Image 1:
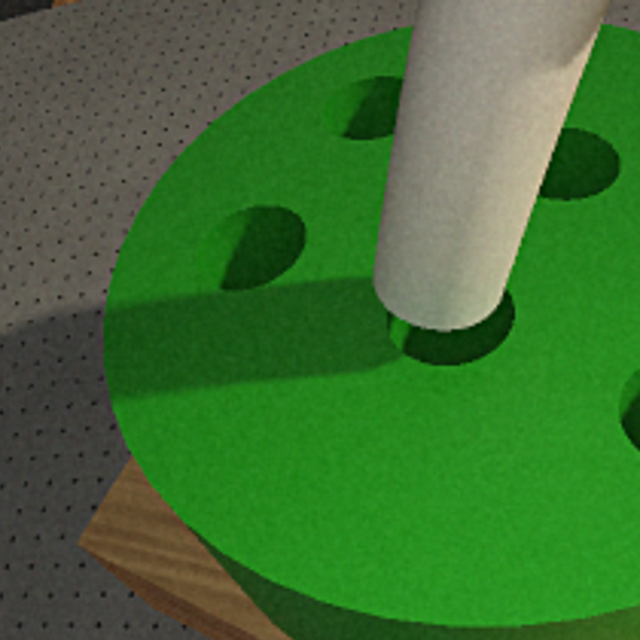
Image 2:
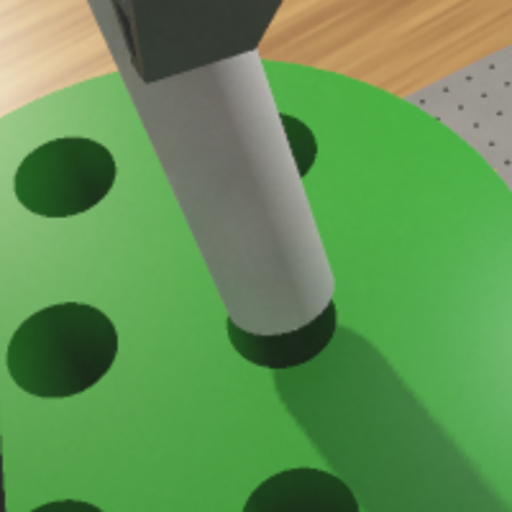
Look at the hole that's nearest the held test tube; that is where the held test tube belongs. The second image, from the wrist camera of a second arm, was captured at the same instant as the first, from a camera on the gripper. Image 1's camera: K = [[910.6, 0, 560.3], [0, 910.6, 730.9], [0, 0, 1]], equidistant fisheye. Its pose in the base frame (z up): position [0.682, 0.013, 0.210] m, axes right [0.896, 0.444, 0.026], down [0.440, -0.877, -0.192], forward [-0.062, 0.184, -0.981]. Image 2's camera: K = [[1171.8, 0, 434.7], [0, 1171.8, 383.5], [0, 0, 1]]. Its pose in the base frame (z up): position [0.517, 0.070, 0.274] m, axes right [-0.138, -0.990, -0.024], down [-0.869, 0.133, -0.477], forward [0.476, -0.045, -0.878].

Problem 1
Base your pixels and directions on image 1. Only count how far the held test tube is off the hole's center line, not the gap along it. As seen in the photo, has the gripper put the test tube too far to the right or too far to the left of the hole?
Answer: It has put it too far to the left.

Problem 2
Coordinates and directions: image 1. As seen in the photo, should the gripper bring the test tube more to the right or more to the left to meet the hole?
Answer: It should bring it more to the right.

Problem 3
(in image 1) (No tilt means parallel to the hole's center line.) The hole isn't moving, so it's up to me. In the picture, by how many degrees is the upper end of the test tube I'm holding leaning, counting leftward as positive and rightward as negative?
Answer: -13°

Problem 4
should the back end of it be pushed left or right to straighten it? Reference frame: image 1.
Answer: left
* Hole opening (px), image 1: (450, 314)
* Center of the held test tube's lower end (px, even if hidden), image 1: (437, 283)
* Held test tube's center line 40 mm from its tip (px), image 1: (491, 73)
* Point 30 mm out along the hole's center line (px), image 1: (433, 179)
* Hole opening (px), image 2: (281, 320)
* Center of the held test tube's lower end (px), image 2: (281, 296)
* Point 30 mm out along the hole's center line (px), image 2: (255, 220)
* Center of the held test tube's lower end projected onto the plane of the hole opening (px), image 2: (288, 323)
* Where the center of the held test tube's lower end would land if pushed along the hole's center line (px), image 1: (442, 318)
